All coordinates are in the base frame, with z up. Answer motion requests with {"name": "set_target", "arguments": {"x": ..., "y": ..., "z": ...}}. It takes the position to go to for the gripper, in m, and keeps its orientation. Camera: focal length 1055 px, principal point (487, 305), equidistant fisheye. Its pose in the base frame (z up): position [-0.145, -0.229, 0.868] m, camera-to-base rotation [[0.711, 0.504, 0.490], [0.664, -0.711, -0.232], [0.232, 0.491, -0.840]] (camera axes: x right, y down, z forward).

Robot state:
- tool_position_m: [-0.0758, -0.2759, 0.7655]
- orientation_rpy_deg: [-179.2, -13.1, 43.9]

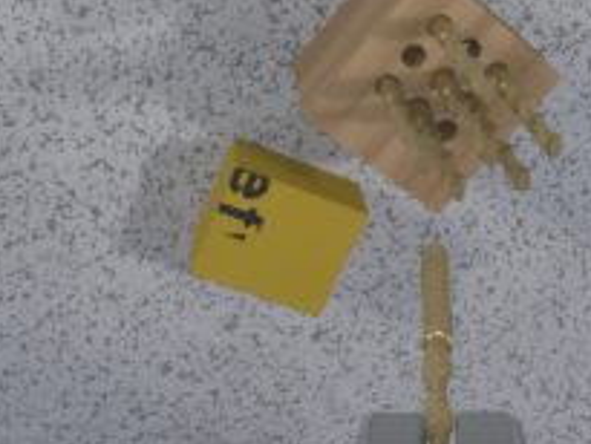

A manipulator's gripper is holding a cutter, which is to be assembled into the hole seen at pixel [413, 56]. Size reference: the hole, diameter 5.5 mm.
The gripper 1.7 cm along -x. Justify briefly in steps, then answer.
Now at [-0.0758, -0.2759, 0.7655]
Move by [-0.0170, 0.0000, 0.0000]
x: -0.0758 - 0.0170 = -0.0928
y: -0.2759 + 0.0000 = -0.2759
z: 0.7655 + 0.0000 = 0.7655
Answer: {"name": "set_target", "arguments": {"x": -0.0928, "y": -0.2759, "z": 0.7655}}
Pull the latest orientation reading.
[-179.2, -13.1, 43.9]
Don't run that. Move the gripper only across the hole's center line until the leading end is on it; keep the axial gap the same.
{"name": "set_target", "arguments": {"x": -0.0805, "y": -0.2596, "z": 0.7655}}
